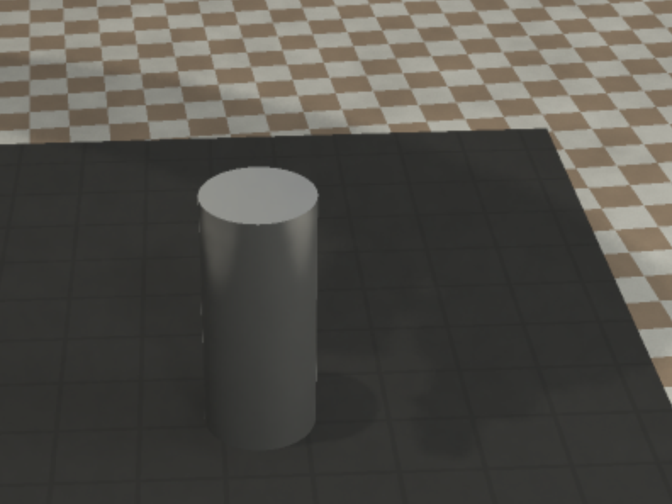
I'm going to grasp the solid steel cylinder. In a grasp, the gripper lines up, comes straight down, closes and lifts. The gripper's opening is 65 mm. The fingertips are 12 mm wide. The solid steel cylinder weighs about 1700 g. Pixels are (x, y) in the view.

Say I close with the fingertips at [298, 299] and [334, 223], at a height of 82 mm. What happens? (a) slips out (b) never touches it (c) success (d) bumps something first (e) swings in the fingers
a
